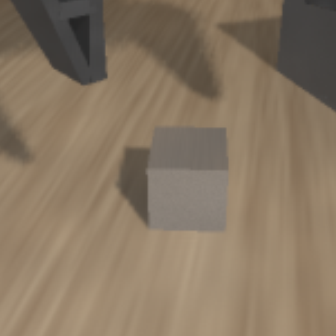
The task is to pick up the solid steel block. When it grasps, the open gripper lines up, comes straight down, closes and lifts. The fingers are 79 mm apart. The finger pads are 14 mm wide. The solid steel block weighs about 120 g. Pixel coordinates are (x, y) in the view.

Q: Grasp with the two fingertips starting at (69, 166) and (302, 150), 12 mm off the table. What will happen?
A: It's held firmly, and lifts cleanly.
